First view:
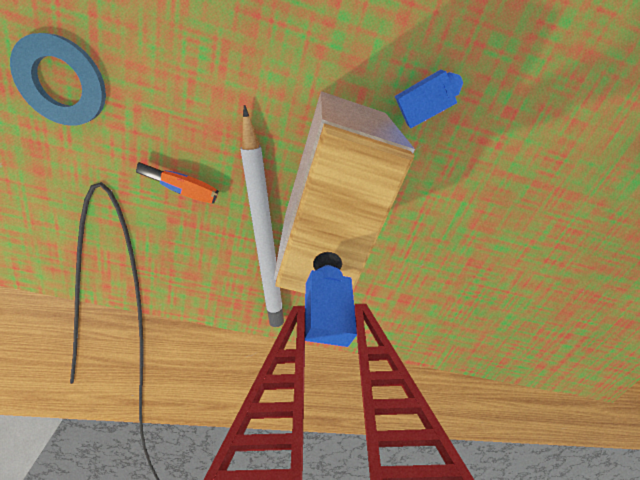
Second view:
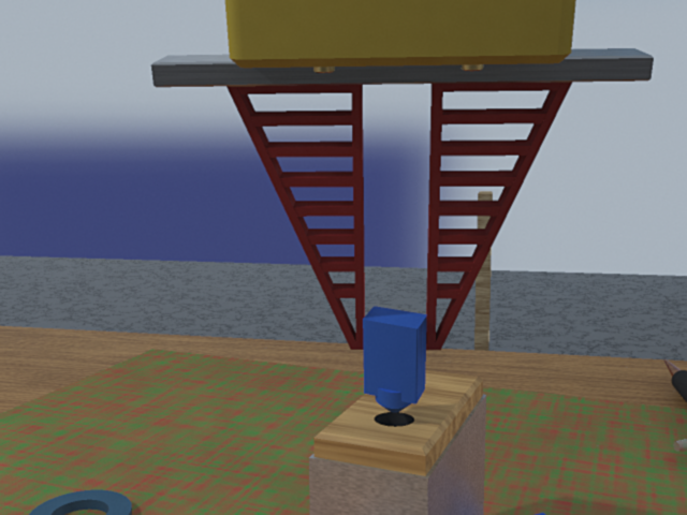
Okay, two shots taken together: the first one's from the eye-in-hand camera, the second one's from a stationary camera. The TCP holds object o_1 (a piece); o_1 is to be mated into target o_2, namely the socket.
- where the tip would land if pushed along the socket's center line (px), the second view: (394, 419)
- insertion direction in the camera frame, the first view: [-0.01, -0.51, 0.86]
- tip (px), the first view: (327, 269)
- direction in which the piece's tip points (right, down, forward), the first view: [-0.02, -0.71, 0.71]
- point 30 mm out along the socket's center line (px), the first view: (329, 315)
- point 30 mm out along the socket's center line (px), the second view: (394, 321)
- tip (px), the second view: (394, 407)
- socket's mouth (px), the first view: (327, 264)
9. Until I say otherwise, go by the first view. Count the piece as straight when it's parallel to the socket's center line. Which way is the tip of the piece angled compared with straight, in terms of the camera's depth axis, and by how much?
Toward the camera, 14°
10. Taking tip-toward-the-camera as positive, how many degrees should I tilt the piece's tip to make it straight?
-14 degrees
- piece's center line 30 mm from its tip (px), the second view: (395, 318)
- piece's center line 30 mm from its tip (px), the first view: (330, 336)
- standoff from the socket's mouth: 4 mm
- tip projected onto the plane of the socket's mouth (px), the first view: (327, 264)
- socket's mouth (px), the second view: (394, 419)
